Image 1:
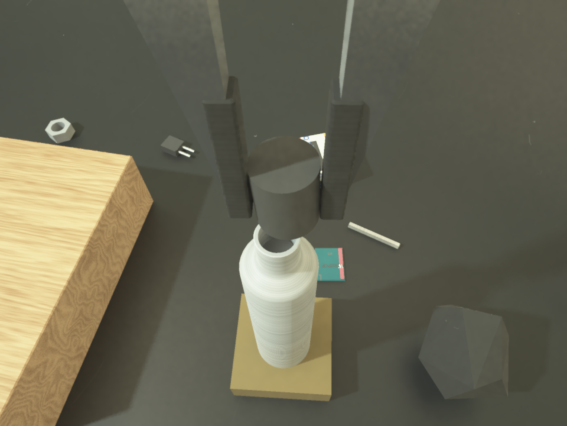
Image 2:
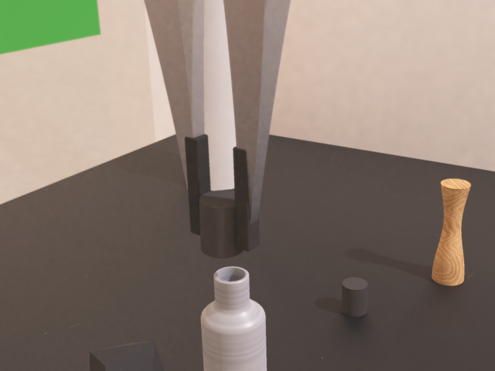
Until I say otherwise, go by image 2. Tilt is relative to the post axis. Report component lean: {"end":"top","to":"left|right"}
{"end":"top","to":"right"}
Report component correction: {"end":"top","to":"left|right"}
{"end":"top","to":"left"}
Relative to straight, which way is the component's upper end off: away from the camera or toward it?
Its upper end is off toward the camera.
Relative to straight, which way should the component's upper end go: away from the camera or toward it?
Its upper end should go away from the camera.
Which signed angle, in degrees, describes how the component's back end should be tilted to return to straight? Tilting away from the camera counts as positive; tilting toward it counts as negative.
+2°
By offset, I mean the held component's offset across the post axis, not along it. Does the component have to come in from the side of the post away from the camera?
Yes
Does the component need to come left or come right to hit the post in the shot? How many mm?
Right, 3 mm
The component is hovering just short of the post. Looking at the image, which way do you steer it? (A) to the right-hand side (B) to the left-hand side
A
